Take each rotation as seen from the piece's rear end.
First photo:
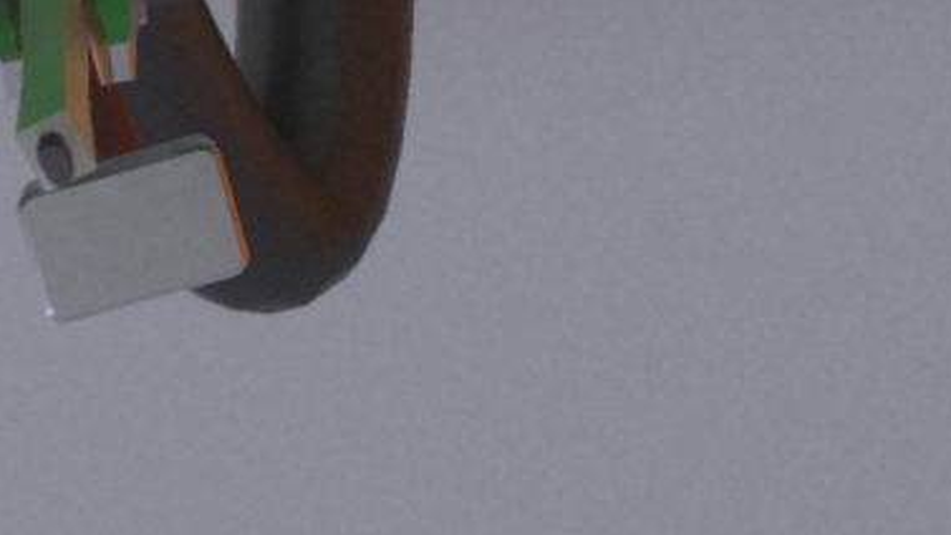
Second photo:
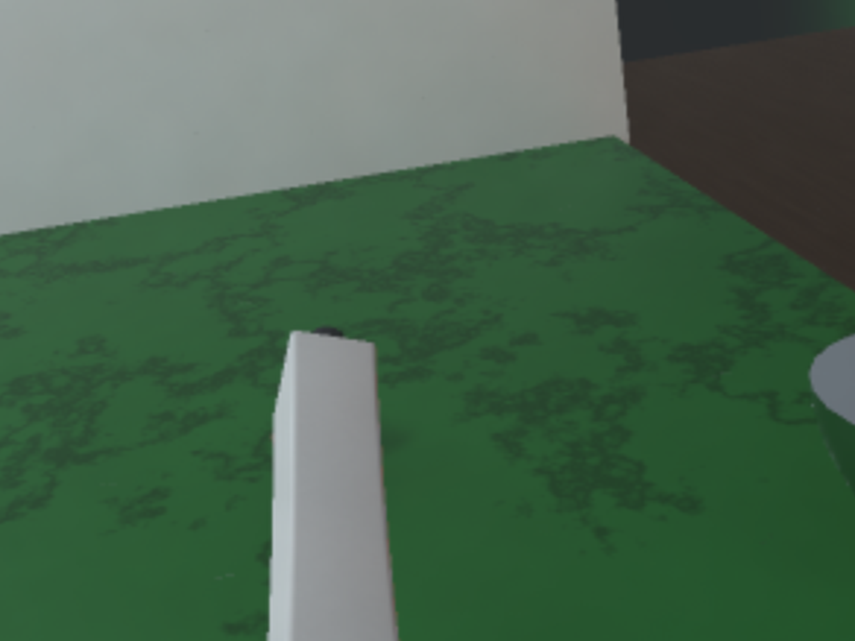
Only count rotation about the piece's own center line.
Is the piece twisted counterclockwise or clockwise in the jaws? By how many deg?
19° clockwise
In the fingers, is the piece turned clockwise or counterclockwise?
Clockwise
